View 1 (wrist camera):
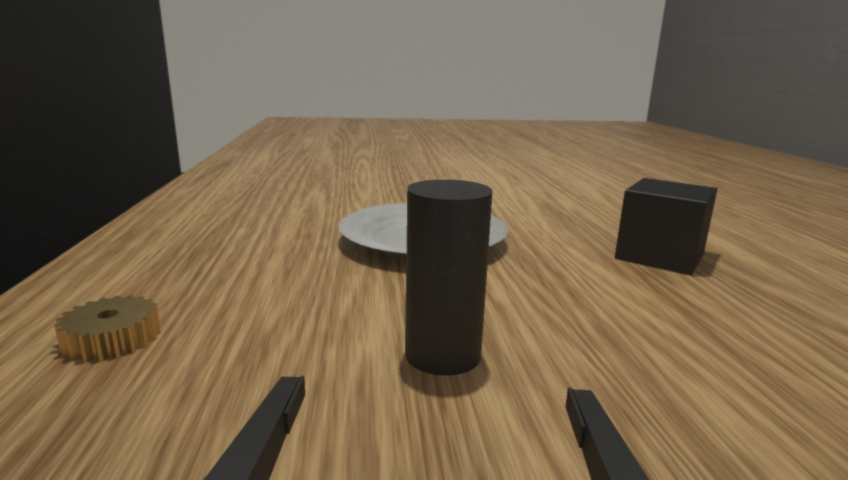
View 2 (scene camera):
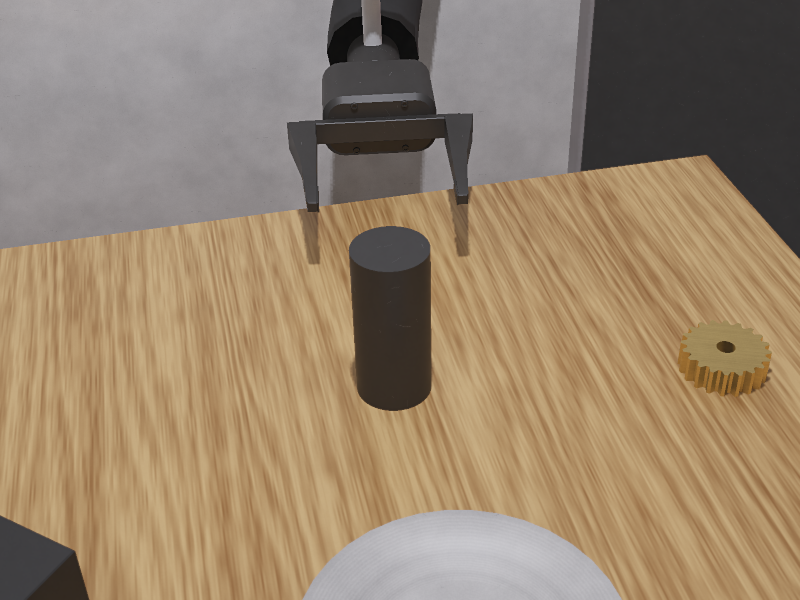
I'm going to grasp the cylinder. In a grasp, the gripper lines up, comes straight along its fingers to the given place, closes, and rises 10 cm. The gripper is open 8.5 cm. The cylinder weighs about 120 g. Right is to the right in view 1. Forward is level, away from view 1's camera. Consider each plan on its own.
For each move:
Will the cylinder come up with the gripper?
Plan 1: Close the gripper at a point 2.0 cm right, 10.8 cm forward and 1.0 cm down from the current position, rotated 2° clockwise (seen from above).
Yes
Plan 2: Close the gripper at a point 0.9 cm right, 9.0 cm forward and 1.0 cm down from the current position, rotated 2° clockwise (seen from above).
No
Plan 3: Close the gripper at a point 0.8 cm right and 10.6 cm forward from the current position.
Yes
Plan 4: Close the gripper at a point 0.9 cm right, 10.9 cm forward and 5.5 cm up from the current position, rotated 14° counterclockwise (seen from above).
No
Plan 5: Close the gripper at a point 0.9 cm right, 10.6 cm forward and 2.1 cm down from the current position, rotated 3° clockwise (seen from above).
Yes
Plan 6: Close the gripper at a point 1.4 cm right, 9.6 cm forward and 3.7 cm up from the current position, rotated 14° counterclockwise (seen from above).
No
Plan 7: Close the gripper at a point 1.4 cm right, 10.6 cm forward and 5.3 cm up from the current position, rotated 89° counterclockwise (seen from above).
No
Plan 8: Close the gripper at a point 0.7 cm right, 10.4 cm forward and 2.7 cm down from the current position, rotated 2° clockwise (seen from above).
Yes
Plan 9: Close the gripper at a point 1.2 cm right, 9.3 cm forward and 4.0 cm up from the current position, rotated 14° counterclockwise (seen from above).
No
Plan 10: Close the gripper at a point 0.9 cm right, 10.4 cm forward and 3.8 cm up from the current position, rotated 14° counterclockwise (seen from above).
Yes
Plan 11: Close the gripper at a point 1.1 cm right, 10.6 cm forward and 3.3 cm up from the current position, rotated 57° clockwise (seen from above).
Yes
